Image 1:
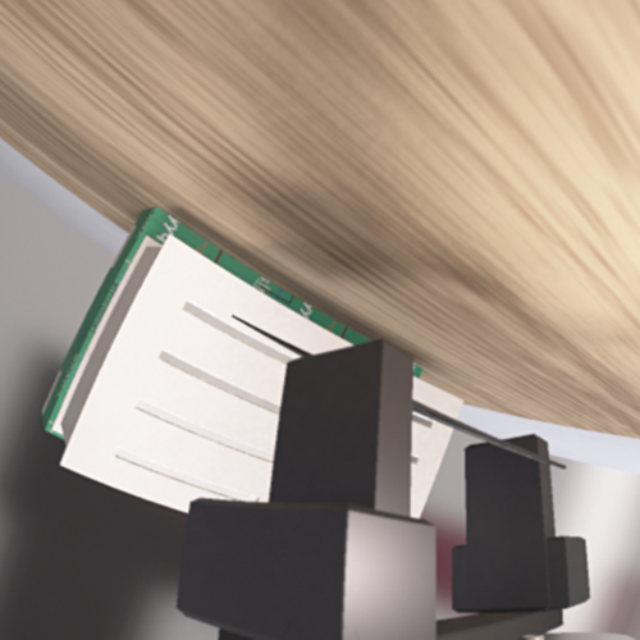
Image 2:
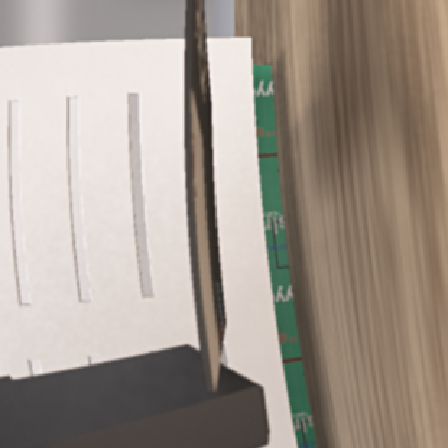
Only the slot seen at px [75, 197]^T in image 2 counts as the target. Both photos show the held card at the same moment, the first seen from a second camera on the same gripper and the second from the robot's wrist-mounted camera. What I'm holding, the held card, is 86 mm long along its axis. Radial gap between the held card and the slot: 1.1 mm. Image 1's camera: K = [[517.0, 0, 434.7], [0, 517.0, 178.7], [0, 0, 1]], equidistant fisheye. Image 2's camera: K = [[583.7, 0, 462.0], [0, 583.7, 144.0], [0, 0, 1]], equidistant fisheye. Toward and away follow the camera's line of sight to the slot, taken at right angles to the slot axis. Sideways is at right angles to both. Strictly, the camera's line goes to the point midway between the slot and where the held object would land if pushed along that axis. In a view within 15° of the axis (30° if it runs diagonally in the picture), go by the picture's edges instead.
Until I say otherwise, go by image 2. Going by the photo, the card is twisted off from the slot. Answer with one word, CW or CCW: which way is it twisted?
CW
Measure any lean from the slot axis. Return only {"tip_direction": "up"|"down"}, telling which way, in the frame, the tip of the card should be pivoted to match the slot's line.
{"tip_direction": "up"}
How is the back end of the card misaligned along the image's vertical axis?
Tilted up
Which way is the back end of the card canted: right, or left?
It's canted left.
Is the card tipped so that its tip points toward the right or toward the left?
Its tip points toward the right.
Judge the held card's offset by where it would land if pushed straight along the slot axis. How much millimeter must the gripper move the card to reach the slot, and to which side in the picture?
39 mm to the left
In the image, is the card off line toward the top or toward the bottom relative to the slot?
Toward the bottom
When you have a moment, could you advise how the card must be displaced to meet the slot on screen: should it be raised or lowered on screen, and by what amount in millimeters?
Raised, 2 mm
